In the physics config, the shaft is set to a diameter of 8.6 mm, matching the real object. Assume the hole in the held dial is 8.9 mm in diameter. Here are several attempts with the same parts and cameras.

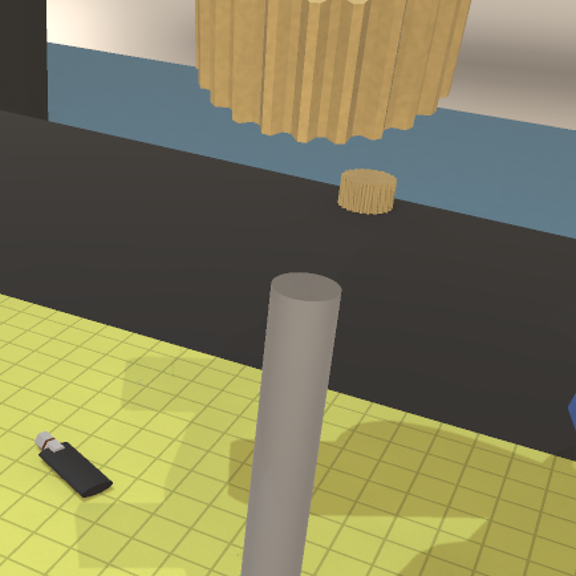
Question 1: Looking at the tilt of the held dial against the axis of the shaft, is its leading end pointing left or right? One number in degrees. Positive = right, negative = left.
0
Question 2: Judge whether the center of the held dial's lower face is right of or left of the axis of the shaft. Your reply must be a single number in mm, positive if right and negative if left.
-1.2
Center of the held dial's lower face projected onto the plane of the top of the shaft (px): [294, 296]

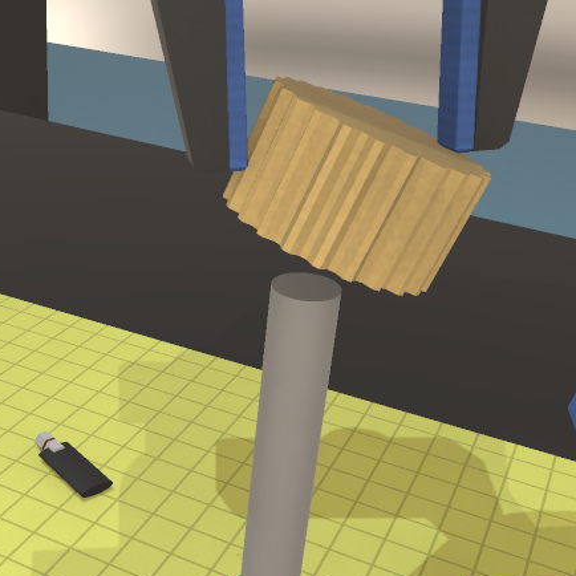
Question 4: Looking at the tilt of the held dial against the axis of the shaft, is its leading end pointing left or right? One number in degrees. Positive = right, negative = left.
-19
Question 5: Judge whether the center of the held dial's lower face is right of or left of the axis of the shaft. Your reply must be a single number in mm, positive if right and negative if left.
1.5
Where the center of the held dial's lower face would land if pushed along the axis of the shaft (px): [319, 283]

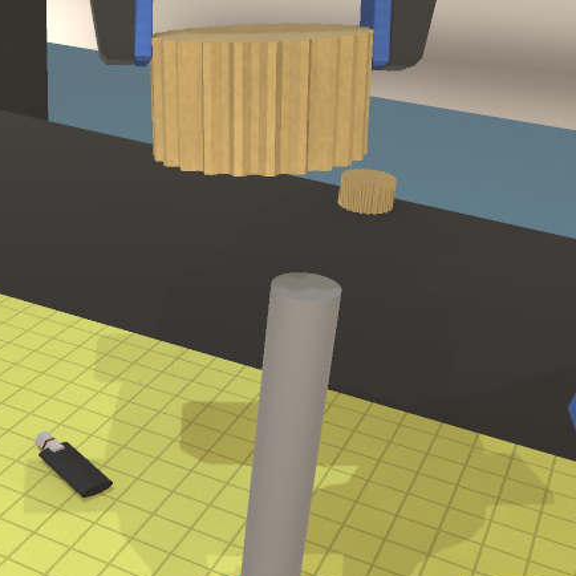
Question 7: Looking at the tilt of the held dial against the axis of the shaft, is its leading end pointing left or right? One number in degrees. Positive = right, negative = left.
5
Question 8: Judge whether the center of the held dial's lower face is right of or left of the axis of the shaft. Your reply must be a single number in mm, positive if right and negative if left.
-7.7
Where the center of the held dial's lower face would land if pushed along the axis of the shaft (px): [249, 249]

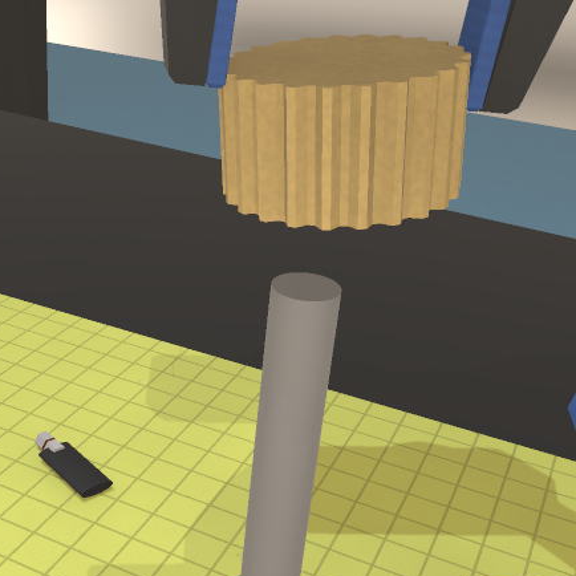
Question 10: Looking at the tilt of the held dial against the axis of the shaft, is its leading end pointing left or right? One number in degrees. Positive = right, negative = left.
6
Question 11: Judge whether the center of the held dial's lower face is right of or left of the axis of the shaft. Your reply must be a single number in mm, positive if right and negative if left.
2.3
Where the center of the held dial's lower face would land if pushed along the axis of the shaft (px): [325, 287]

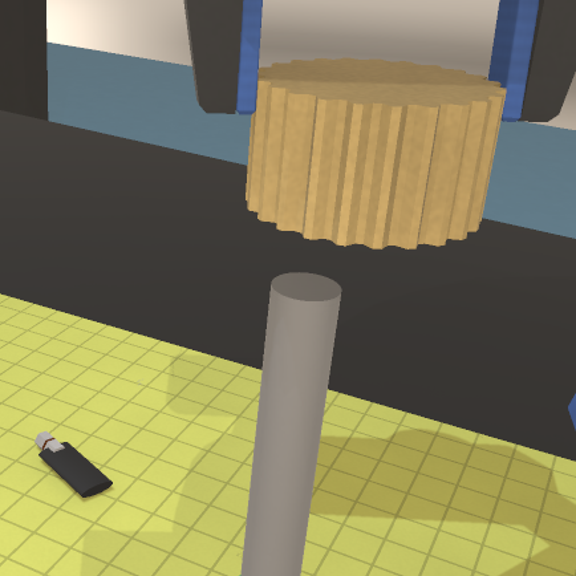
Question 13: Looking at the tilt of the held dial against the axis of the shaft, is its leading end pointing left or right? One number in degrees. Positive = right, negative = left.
1
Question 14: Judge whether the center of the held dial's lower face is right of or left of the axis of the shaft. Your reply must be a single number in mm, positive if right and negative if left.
5.1
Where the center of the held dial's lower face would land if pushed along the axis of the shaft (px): [348, 290]

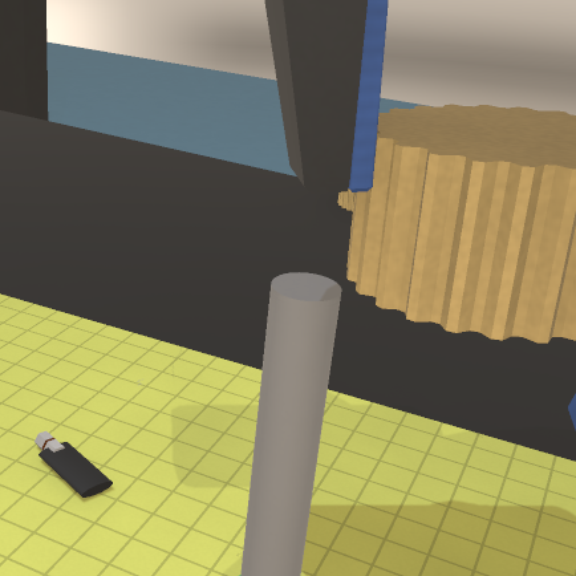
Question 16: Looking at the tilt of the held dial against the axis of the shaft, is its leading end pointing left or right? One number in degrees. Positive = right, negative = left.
2
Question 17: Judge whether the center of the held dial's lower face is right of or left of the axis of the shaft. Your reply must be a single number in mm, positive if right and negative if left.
18.7
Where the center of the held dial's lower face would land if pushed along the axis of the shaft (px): [466, 377]

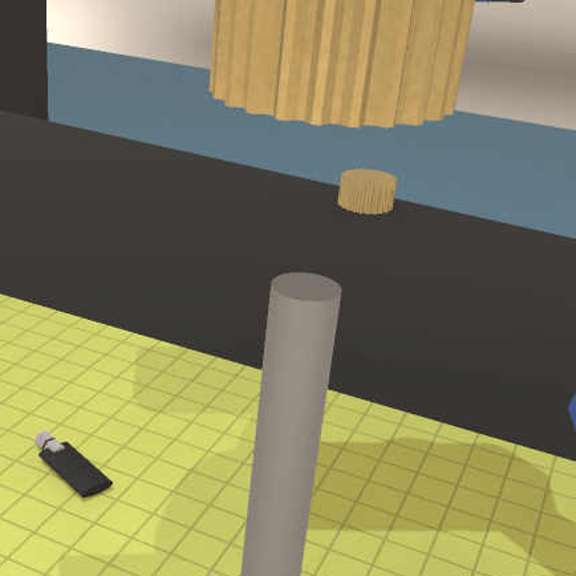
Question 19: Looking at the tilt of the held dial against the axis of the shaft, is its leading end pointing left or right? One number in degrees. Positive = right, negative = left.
0
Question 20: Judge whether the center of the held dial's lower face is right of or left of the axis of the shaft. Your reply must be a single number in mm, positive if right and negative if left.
0.0
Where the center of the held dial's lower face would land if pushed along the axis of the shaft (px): [306, 286]

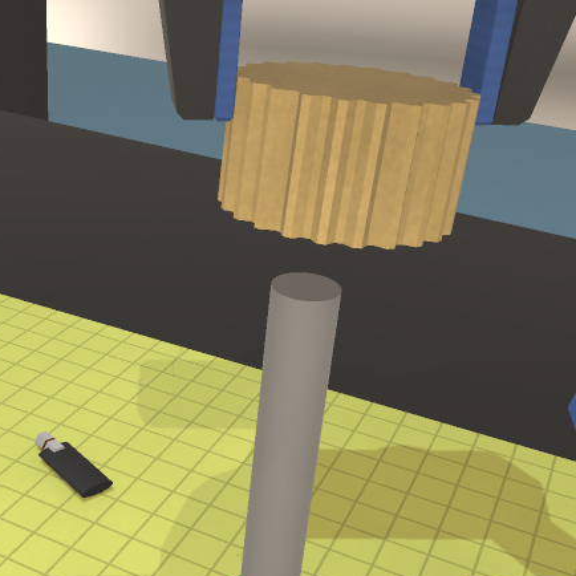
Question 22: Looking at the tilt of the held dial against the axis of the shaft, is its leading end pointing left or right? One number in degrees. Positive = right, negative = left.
-2
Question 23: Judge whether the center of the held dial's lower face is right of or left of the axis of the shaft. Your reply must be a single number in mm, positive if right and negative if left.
2.0
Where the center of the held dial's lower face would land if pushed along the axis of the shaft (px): [322, 291]
